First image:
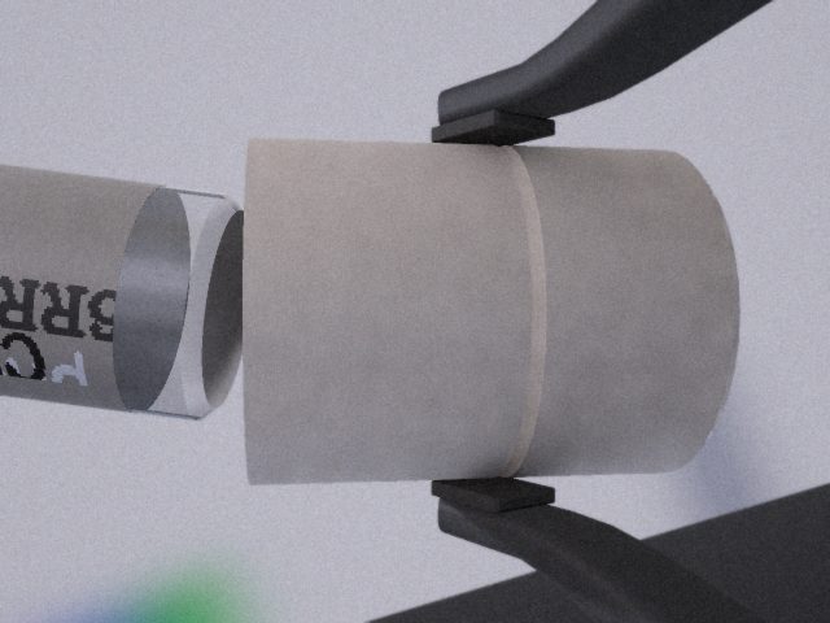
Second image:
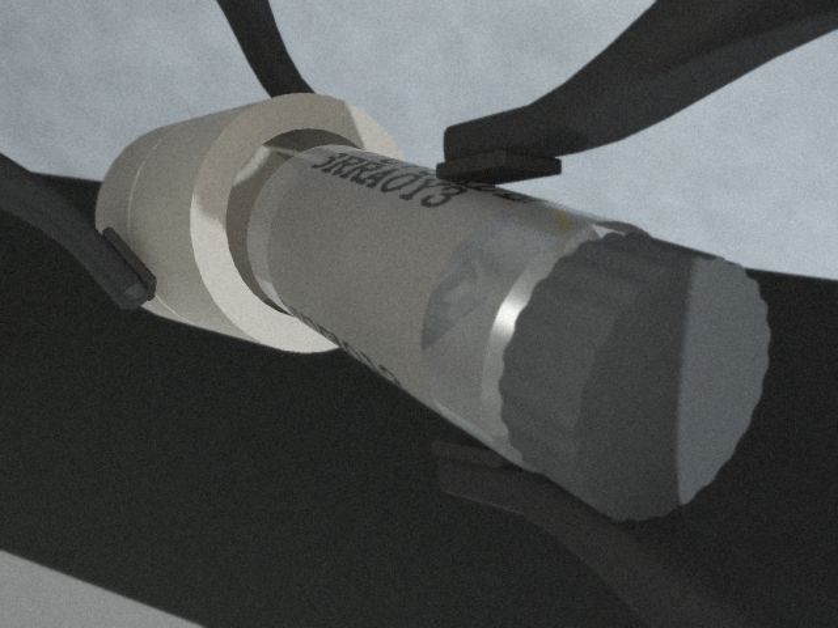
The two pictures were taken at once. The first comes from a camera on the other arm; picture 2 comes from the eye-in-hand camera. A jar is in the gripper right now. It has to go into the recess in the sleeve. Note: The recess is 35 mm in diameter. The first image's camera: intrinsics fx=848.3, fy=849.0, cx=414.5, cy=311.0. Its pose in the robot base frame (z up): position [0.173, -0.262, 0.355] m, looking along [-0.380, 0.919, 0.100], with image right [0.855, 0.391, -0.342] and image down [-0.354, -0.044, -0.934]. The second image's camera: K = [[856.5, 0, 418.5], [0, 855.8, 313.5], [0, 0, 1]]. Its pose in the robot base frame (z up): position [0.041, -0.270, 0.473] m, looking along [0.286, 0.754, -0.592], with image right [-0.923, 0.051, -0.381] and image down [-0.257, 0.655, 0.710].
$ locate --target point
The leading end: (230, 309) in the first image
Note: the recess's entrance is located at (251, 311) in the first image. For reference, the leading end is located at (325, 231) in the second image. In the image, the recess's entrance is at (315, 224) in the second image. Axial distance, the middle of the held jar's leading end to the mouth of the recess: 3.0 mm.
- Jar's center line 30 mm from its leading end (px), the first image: (20, 281)
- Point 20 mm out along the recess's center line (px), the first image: (102, 311)
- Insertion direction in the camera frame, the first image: [0.99, 0.00, 0.15]
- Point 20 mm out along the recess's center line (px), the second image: (372, 225)
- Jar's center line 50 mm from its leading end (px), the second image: (494, 308)
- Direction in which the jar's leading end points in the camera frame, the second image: [-0.55, -0.29, 0.79]
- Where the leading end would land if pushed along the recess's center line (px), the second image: (317, 231)
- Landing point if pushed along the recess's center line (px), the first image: (251, 309)
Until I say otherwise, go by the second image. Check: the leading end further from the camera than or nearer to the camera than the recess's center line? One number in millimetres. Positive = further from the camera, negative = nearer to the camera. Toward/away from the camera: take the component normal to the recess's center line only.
0.5
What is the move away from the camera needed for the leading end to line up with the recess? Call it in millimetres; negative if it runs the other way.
-0.5
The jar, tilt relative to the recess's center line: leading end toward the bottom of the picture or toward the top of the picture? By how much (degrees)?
Up, 12°
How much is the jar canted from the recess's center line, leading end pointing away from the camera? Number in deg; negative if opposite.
1
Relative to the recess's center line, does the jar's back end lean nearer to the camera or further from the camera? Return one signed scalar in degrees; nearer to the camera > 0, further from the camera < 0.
1
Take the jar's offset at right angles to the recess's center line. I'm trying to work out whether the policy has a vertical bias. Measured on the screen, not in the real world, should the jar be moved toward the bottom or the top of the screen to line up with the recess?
Top
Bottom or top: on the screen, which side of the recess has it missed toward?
bottom
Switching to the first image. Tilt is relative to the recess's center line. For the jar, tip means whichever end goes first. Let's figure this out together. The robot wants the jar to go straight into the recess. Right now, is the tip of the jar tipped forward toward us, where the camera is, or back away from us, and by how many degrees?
Forward toward us, 9 degrees.
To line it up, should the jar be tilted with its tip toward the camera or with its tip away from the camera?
Tilt it 9° with its tip away from the camera.
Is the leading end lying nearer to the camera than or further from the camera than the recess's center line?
Further
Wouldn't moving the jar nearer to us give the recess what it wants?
Yes
